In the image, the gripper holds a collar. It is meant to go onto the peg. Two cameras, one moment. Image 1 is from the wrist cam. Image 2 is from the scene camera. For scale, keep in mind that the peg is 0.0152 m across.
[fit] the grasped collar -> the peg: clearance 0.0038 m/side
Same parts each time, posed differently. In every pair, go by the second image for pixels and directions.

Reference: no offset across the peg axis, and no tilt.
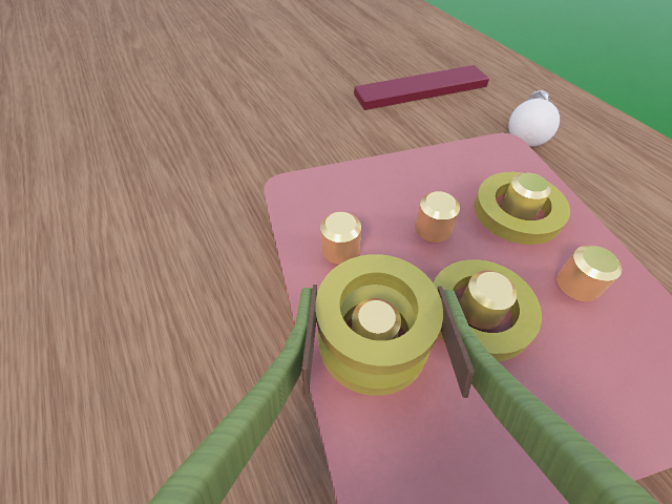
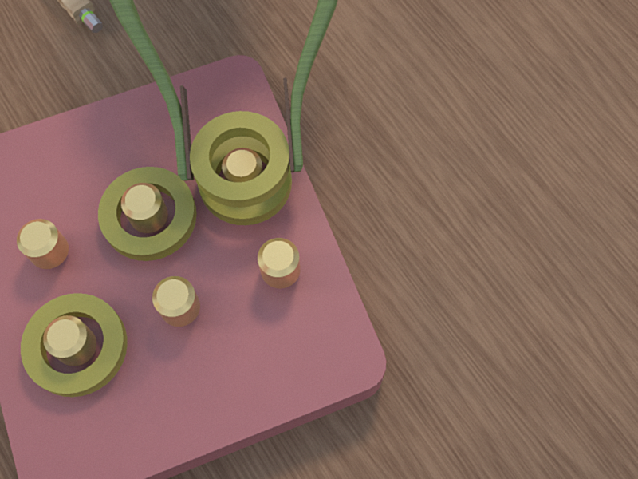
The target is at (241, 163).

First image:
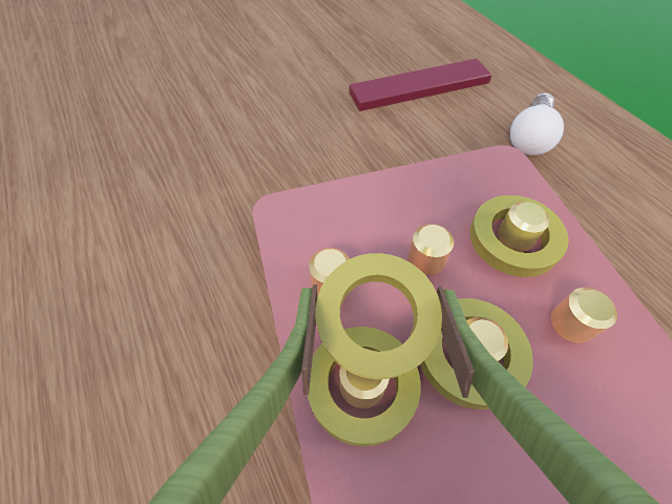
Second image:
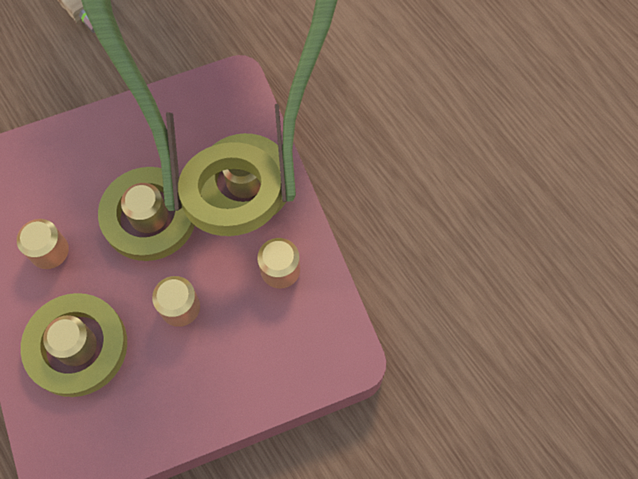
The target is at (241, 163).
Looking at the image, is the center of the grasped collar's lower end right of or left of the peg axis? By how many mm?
Left, 6.1 mm

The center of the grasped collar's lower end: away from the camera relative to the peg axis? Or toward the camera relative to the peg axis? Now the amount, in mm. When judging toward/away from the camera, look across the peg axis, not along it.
Toward, 14.4 mm

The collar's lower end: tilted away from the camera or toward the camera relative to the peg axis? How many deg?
Toward, 11 degrees

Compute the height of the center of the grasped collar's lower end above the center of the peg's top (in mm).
5.8 mm

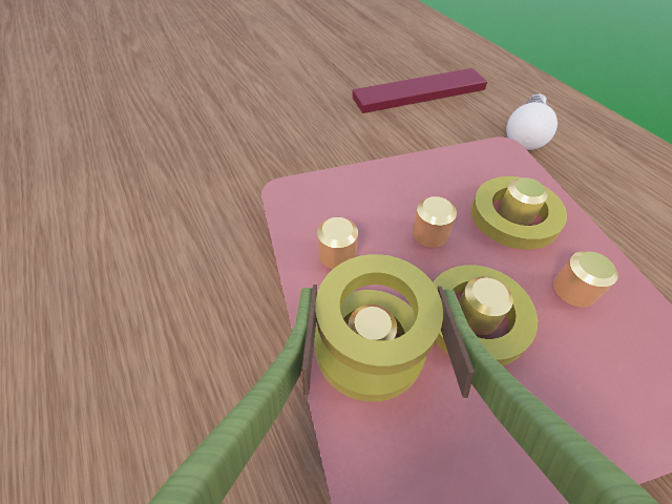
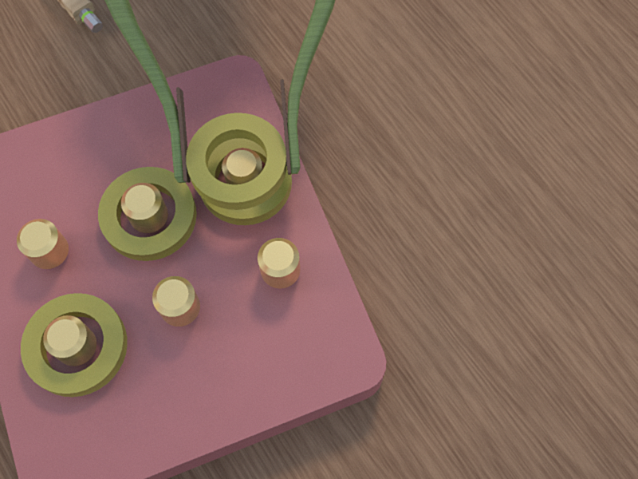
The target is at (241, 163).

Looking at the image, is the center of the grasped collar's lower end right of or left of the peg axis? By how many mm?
Left, 1.4 mm

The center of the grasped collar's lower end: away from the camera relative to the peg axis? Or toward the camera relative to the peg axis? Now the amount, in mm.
Toward, 1.3 mm

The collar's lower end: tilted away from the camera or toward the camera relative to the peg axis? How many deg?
0 degrees

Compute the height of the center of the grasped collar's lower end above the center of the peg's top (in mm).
1.5 mm

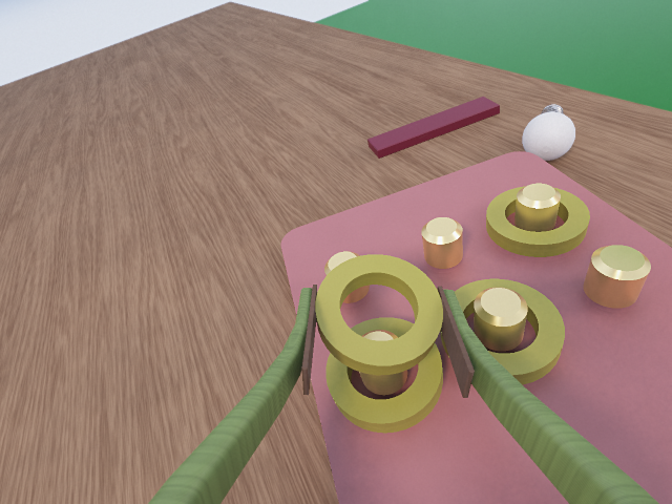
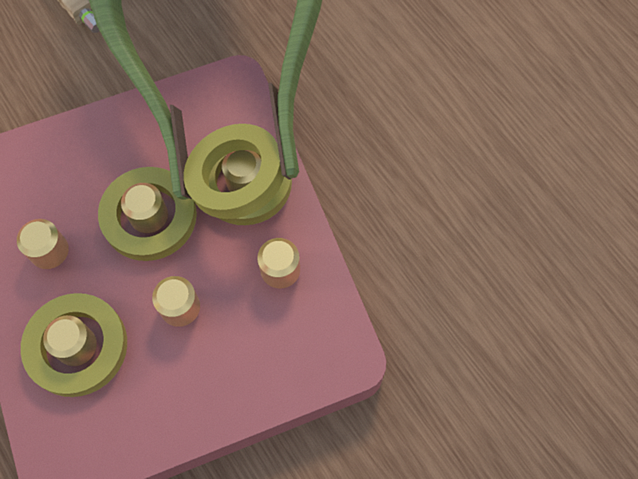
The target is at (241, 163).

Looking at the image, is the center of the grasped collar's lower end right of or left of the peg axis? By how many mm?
Left, 2.4 mm

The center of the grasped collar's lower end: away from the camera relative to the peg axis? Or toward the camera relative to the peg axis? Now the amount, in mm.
Toward, 7.4 mm

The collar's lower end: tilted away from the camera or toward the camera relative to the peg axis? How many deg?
Toward, 10 degrees

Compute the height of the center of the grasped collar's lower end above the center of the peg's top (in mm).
5.1 mm
